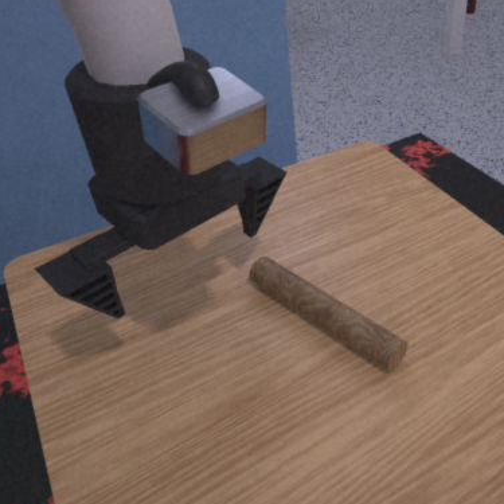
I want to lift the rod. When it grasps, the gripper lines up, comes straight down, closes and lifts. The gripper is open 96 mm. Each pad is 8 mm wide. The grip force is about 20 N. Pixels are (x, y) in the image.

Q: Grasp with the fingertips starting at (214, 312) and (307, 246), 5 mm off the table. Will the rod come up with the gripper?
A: Yes
